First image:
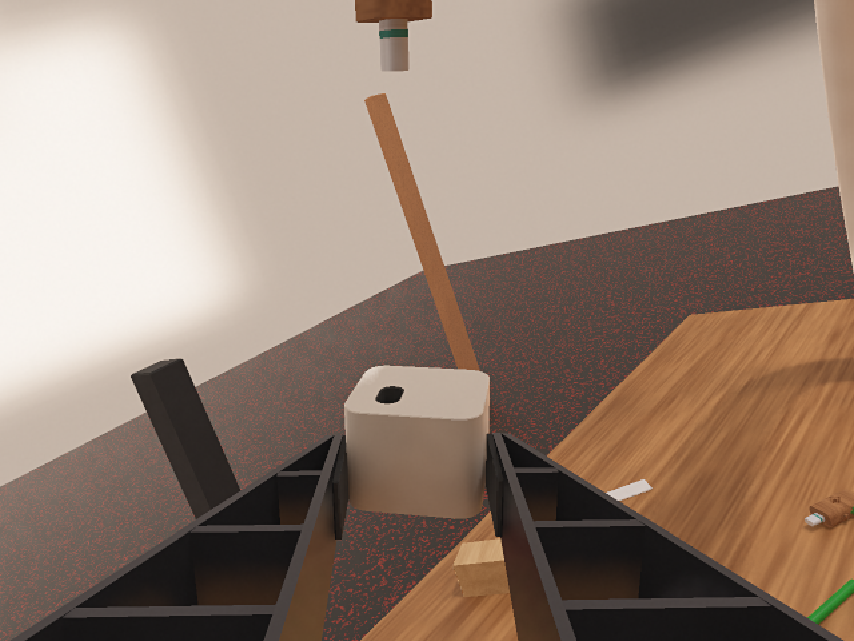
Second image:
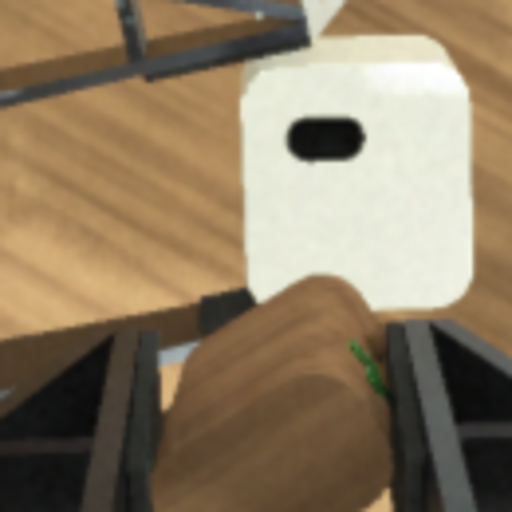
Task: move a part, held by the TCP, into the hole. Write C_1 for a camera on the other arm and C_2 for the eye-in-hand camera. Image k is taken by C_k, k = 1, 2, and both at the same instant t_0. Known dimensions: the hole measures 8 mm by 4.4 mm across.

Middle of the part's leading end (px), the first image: [394, 71]
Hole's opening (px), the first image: [389, 394]
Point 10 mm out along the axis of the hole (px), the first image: [388, 347]
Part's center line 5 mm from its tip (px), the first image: [393, 38]
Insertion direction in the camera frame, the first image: [0.01, 0.95, 0.30]
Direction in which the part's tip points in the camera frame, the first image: [0.02, 0.93, 0.35]
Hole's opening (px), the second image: [325, 139]
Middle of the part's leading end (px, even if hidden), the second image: [288, 333]
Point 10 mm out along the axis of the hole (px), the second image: [328, 157]
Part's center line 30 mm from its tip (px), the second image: [270, 470]
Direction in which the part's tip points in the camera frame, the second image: [0.02, -0.08, 1.00]
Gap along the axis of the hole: 60 mm
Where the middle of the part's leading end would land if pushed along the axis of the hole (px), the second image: [279, 172]
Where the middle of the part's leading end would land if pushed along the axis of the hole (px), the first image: [402, 406]

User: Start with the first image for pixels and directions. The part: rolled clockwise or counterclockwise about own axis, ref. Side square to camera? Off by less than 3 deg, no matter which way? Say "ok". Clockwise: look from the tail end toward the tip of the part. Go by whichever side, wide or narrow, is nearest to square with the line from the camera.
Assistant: Counterclockwise

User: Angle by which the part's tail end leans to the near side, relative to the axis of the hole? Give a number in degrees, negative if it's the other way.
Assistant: 3.0

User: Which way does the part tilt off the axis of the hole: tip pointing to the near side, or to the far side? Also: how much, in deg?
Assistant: Far side, 3.0 deg

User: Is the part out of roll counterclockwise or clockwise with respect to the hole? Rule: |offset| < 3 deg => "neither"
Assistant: Counterclockwise

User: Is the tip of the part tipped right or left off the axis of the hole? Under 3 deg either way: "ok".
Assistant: ok

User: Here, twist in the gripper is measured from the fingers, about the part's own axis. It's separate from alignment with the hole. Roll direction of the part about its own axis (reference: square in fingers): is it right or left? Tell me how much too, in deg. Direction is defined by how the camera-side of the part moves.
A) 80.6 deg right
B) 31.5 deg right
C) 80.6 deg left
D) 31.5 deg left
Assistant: B

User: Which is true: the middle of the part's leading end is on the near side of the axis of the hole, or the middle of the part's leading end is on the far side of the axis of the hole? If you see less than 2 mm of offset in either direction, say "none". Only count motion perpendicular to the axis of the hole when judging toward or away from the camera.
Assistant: Near side

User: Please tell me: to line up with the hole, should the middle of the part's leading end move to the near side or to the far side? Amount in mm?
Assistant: Far side, 6 mm

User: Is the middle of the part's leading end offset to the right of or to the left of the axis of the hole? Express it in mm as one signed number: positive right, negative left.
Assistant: 2

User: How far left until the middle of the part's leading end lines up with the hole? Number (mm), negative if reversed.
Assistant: 2

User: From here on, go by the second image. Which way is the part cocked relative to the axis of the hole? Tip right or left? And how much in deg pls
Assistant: Right, 3.1 deg

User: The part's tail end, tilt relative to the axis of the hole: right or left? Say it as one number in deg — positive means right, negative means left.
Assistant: -3.1
